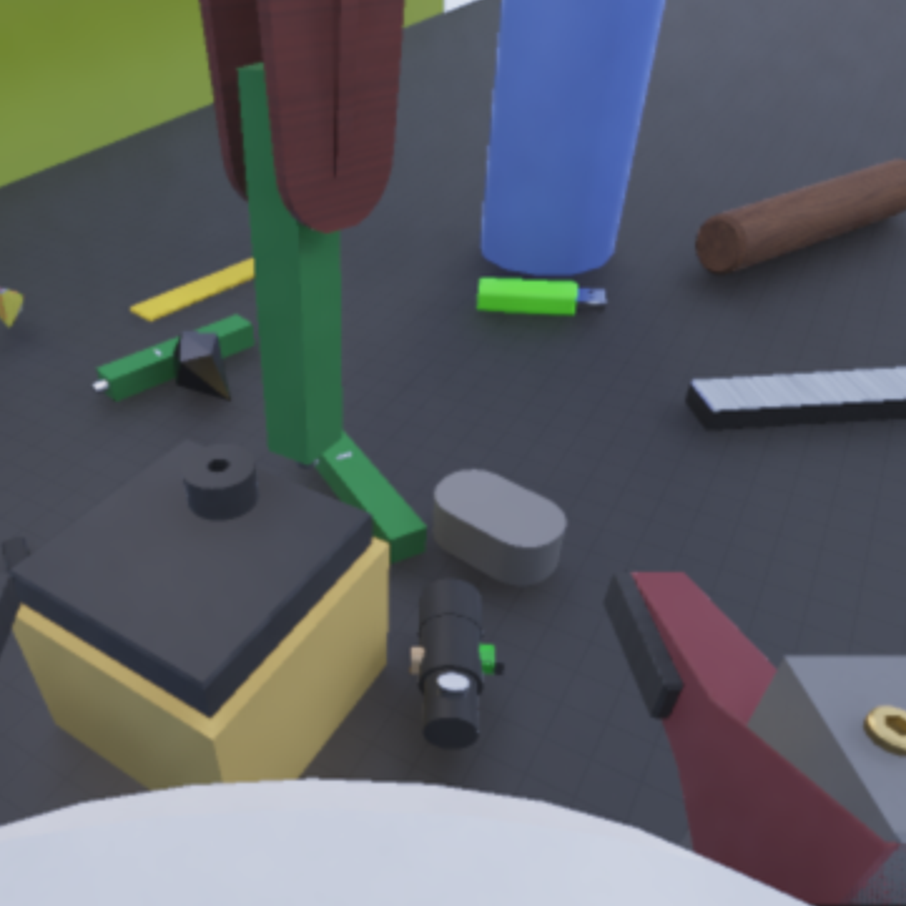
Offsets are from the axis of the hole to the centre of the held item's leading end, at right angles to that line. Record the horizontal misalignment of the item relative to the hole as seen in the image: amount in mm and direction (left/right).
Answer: 17.9 mm right

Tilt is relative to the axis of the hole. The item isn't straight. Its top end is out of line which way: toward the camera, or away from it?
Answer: away

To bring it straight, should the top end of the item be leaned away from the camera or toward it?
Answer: Lean it 3.1 degrees toward the camera.

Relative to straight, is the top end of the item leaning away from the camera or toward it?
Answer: It leans 3.1 degrees away from the camera.

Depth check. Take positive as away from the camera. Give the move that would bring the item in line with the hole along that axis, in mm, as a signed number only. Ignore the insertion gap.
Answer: +8.0

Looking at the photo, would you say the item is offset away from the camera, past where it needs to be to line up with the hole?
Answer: No
